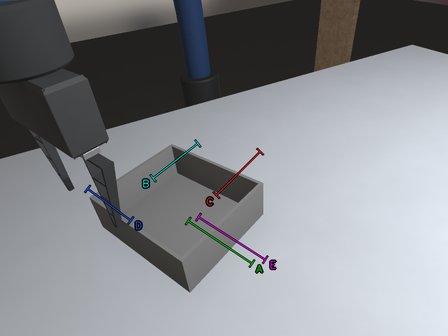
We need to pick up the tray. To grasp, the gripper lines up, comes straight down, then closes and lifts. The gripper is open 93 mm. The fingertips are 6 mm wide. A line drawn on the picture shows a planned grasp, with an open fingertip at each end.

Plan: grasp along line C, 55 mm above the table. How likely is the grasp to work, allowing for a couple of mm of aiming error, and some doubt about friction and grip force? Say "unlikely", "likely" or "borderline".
unlikely
